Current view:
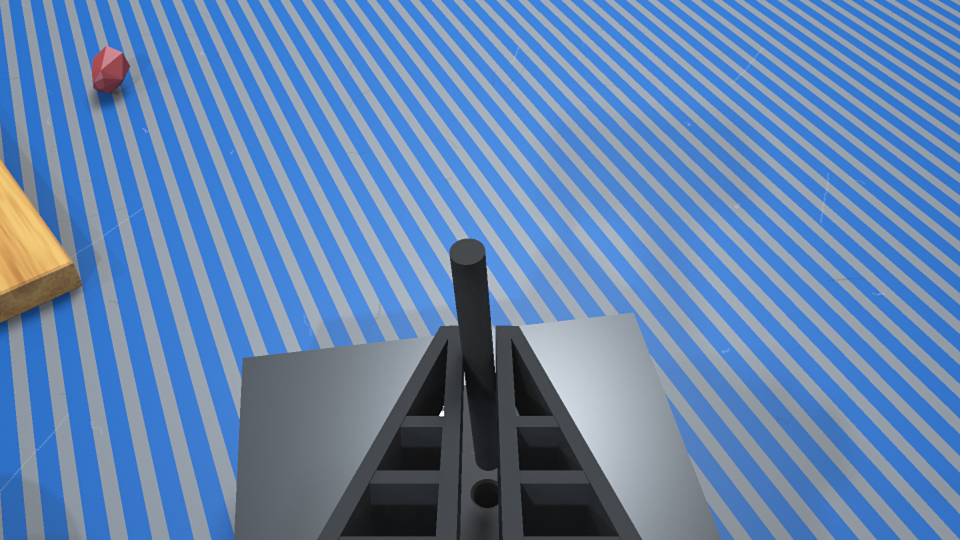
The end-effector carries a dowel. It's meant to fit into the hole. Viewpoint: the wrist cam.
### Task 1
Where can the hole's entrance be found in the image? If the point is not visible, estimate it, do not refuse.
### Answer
(487, 493)

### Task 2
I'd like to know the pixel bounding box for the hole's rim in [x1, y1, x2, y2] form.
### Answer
[472, 481, 501, 506]

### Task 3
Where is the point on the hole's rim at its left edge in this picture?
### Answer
(472, 493)

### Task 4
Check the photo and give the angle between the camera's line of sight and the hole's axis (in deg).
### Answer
32

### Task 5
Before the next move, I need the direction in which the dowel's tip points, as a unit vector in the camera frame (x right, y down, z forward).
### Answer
[0.06, 0.67, 0.74]

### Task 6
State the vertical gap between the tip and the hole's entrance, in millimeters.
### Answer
8

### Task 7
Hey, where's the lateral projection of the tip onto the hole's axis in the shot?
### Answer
(487, 465)

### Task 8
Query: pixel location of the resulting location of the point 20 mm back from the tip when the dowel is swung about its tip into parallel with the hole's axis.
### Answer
(489, 375)

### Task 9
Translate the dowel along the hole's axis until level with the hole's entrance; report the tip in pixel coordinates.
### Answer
(488, 486)

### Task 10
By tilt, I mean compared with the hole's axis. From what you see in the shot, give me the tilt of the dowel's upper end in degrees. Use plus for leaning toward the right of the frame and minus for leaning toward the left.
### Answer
-3°

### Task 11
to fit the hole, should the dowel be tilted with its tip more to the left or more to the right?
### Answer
left

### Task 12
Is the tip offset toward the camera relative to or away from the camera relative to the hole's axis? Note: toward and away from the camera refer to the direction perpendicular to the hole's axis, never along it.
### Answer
away

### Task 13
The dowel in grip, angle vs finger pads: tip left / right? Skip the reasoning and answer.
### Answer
right

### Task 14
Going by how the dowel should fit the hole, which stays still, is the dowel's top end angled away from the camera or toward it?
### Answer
The top end is angled 4 degrees toward the camera.

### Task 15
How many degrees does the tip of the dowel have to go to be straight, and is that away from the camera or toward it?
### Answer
4°, toward the camera
